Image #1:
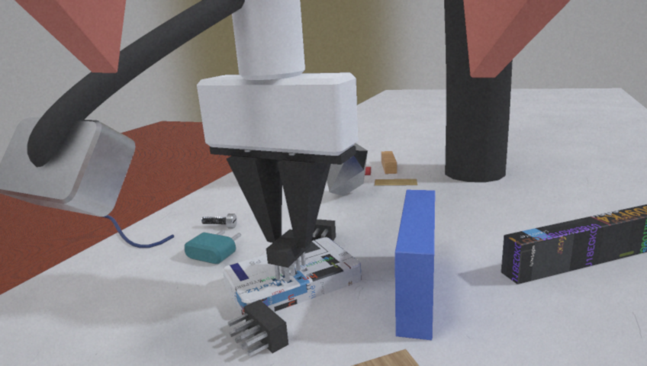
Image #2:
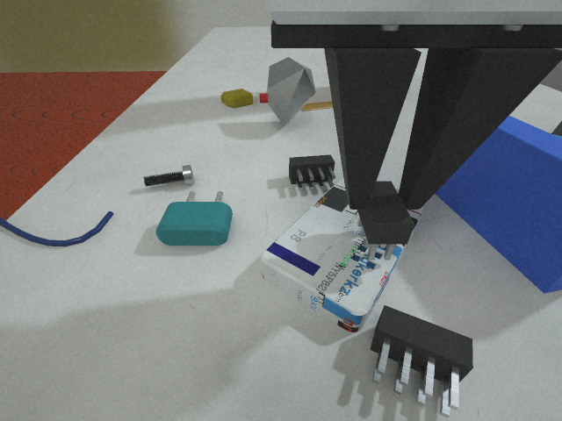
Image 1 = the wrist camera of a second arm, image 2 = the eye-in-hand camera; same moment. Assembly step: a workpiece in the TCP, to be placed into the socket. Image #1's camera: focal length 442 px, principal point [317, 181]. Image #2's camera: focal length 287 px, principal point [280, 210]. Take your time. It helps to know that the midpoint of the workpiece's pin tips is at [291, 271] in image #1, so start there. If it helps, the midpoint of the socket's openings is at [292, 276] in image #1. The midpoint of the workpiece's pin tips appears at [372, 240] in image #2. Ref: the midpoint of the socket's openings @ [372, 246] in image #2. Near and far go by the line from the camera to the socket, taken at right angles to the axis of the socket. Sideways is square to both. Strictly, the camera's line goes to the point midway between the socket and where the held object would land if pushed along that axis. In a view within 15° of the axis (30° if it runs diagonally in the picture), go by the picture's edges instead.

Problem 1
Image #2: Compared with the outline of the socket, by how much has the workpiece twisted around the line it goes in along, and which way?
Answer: Anticlockwise, 36°.
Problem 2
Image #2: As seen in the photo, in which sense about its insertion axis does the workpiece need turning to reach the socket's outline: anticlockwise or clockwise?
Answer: clockwise
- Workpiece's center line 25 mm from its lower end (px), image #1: [288, 241]
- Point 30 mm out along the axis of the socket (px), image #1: [288, 240]
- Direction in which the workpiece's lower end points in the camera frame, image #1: [0.07, 0.94, 0.33]
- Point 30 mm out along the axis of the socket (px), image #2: [385, 200]
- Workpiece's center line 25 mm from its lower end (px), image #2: [383, 202]
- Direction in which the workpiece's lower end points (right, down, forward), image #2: [0.00, 0.78, 0.63]
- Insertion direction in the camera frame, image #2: [0.00, 0.78, 0.63]
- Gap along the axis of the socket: 4 mm
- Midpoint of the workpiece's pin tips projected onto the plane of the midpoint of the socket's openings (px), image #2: [370, 245]
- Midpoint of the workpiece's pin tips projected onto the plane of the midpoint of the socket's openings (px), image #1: [291, 276]
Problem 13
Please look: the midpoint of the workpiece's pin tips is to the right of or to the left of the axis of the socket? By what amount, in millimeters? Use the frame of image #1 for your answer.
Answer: 0 mm
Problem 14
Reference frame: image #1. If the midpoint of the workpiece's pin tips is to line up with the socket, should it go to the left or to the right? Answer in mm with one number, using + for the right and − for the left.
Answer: 0
